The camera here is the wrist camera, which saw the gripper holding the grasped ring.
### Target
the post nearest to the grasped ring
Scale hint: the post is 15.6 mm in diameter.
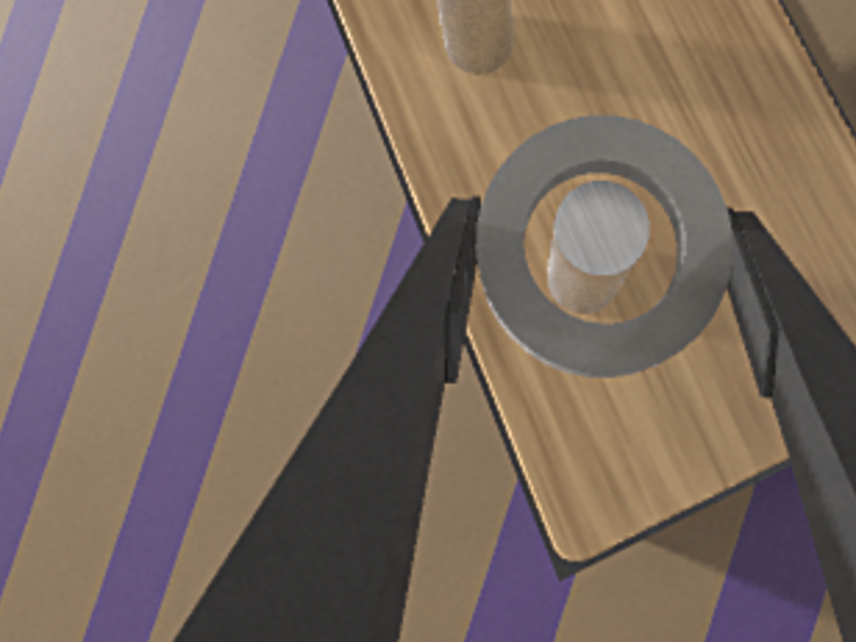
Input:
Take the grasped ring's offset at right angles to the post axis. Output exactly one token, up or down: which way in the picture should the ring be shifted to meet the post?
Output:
up
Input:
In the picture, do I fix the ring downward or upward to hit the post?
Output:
Fix it upward in the picture.
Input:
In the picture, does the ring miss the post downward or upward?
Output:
It misses downward in the picture.
